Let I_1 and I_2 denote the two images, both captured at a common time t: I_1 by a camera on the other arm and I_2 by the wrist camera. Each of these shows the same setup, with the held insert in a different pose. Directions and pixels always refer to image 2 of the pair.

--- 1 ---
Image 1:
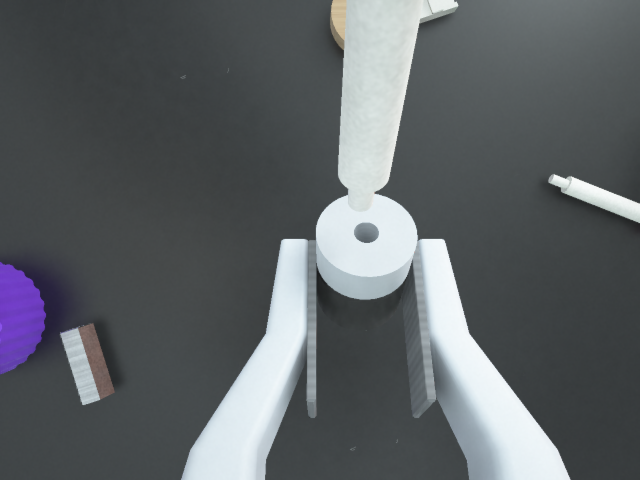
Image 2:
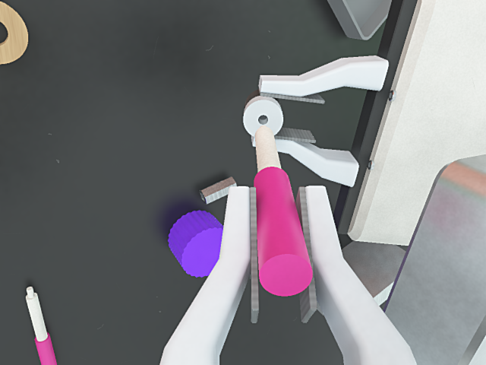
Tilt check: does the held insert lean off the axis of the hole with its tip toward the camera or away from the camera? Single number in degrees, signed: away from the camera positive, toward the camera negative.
0

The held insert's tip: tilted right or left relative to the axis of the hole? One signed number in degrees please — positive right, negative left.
-2

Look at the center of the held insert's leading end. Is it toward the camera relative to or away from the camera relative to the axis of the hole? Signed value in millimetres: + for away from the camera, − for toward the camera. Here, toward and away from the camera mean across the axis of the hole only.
+2

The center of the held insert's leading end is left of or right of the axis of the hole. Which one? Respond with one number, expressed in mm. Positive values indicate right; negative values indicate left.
0

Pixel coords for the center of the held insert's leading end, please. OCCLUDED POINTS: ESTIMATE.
x=263, y=129

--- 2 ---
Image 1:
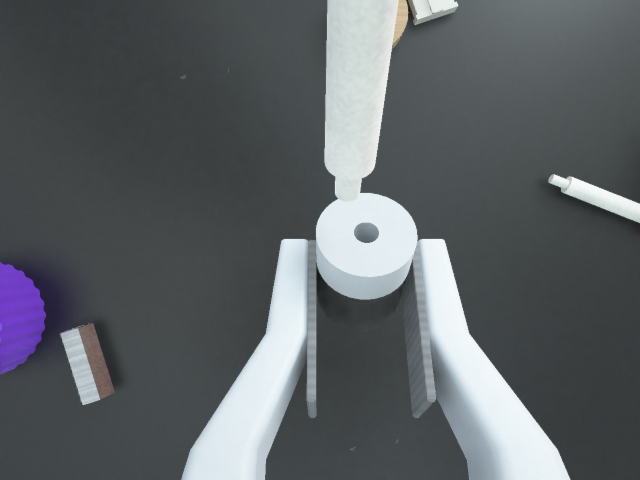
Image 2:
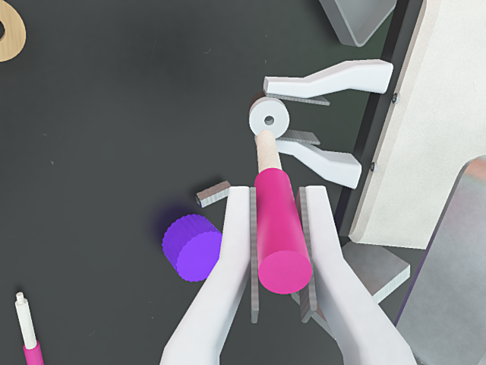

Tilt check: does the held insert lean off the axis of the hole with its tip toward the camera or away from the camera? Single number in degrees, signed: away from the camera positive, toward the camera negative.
+1

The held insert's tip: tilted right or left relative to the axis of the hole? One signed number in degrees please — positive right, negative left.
0

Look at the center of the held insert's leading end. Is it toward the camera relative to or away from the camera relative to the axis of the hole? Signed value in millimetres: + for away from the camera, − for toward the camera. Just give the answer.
+3

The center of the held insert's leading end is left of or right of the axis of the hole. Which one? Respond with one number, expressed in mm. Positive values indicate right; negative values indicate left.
-3

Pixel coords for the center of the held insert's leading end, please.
x=265, y=134

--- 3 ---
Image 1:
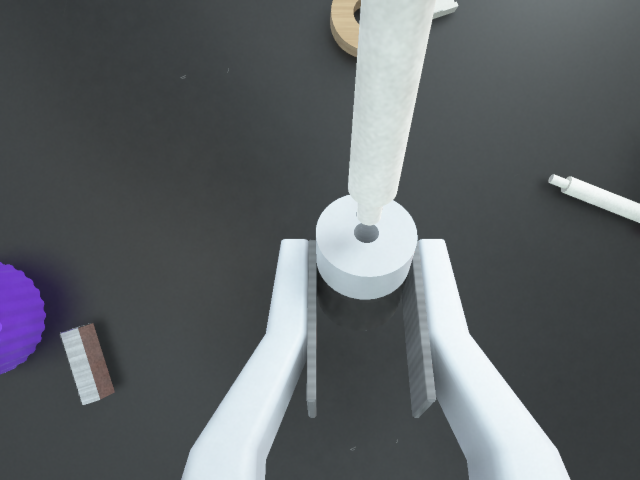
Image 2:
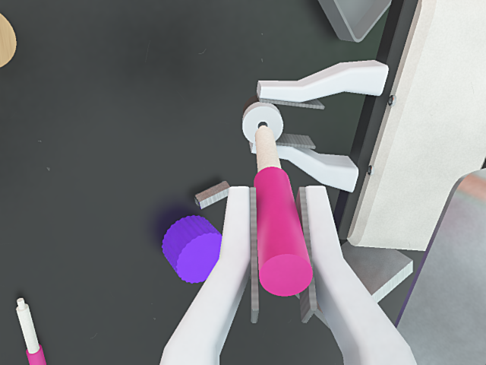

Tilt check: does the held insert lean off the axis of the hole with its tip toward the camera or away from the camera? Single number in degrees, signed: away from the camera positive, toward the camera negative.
0

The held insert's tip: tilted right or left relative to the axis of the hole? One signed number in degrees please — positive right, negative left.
0

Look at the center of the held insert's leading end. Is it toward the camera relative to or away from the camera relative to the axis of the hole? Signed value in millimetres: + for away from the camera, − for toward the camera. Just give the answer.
0

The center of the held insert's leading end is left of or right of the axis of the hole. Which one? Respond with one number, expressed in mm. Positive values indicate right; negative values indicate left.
0

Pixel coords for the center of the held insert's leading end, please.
x=263, y=129
